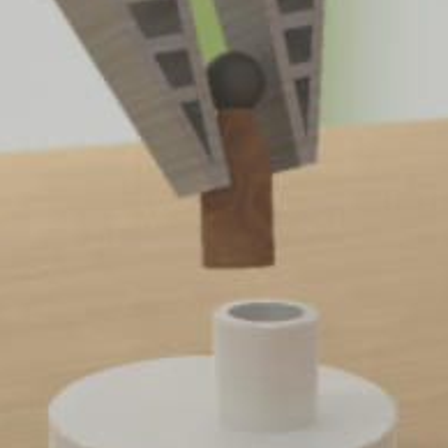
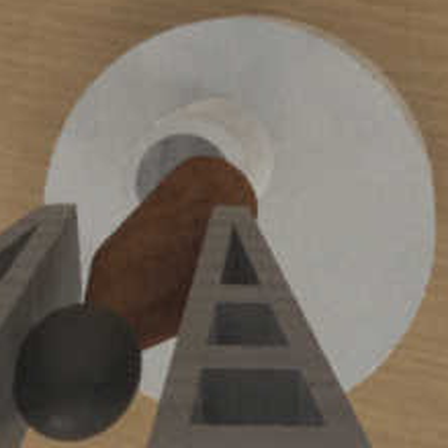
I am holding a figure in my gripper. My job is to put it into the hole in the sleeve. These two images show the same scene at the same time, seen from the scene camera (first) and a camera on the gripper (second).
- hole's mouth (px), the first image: [266, 311]
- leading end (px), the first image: [238, 266]
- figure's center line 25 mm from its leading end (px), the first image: [235, 159]
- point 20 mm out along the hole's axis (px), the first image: [266, 228]
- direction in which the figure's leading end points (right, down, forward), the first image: [0.02, 1.00, -0.08]
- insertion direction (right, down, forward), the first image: [0.02, 0.98, 0.20]
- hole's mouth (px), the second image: [184, 184]
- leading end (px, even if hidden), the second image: [211, 200]
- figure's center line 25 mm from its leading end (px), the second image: [144, 285]
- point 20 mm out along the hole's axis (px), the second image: [149, 212]
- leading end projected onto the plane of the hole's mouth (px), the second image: [227, 183]
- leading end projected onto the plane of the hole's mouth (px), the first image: [238, 317]

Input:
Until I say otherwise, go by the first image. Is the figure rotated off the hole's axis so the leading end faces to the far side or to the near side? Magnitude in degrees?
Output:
16° to the near side

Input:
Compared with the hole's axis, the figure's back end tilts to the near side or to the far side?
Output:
far side

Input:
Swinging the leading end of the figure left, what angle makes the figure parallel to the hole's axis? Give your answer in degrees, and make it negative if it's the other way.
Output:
+2

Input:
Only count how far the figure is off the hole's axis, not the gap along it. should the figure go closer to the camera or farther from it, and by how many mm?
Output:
farther from the camera, 5.1 mm

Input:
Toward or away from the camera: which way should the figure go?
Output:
Away from the camera

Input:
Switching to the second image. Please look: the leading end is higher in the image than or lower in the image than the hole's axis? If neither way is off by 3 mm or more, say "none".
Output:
none

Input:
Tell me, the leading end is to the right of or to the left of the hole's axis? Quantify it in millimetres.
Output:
8.1 mm right

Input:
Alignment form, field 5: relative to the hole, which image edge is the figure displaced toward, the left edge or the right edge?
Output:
Right edge
